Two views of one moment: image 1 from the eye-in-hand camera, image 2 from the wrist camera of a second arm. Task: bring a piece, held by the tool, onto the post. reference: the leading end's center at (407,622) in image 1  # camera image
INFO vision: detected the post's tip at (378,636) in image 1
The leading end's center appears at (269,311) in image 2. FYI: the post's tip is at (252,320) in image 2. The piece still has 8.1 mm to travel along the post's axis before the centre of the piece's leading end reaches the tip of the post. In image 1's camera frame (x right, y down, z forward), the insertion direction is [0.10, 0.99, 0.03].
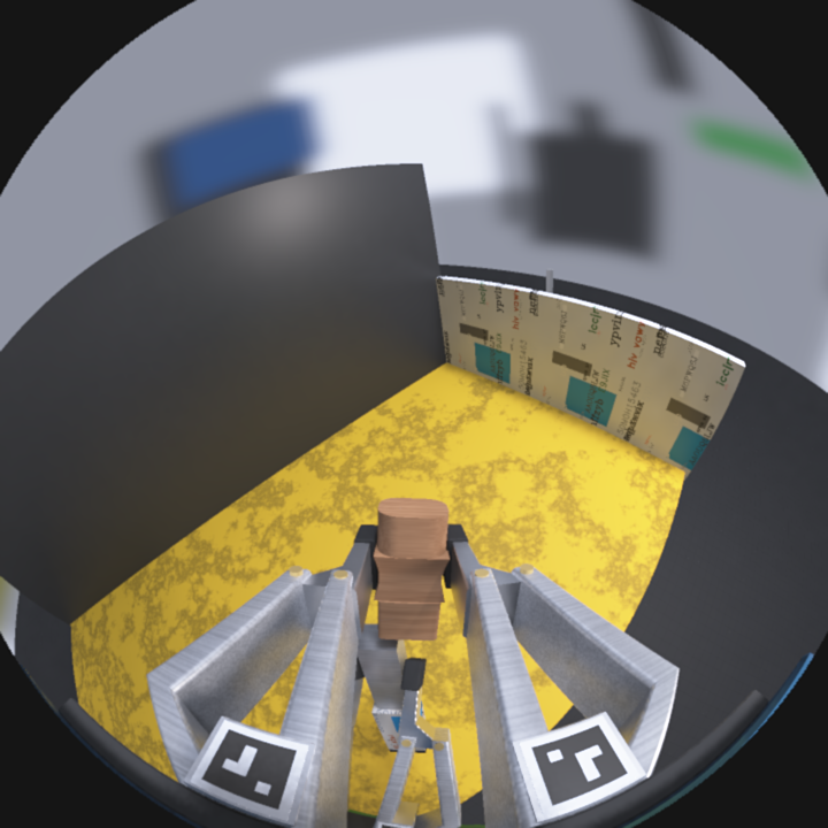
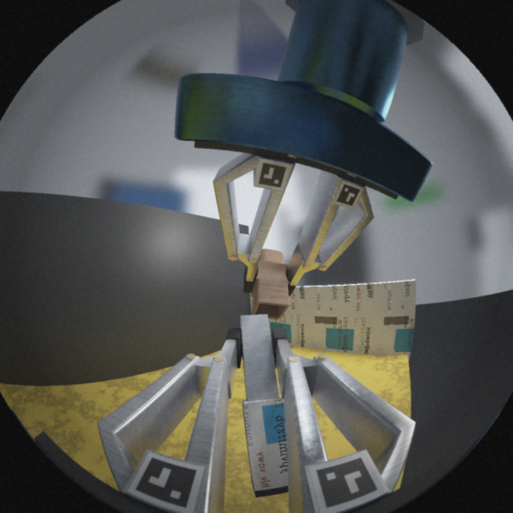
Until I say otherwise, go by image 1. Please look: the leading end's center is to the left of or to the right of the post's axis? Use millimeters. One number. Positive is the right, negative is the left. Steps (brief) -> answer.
Leading end at (407,622), post at (378,636)
Gap along the axis ≈ 8.1 mm
Pushed straight on, it lands at (409,633)
Its miss has a component of 30.6 px to the right
Scale that way ≈ 2.03 px/mm
Offset = 30.6 / 2.03 = 15.1 mm
Answer: 15.1
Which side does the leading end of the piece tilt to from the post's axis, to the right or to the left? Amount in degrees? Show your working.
Leading end at (407,622)
50 mm back along its center line: (412,533)
If it were straight, that would be at (394,534)
The difference has a component of 18.0 px to the right
At about 2.42 px/mm, that's 18.0 / 2.42 = 7.4 mm
Its rear end leans asin(7.4 / 50) = 9° that way, so its leading end points to the left
Answer: Left, 9°
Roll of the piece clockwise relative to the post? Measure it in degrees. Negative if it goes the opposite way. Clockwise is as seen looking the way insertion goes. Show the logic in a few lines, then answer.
Across its leading end, its midline runs from (380,621) to (434,622)
Matched to the post, that would run from (380,619) to (434,624)
So it's rolled about 4° anticlockwise
Answer: -4
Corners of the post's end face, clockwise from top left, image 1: (363,623), (400,624), (396,650), (355,649)
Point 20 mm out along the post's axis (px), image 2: (250,298)
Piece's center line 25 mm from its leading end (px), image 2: (269,286)
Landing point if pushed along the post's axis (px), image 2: (271,320)
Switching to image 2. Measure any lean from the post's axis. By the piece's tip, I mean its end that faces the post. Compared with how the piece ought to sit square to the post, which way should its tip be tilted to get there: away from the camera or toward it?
Away from the camera
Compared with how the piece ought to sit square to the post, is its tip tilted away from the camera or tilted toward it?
Toward it
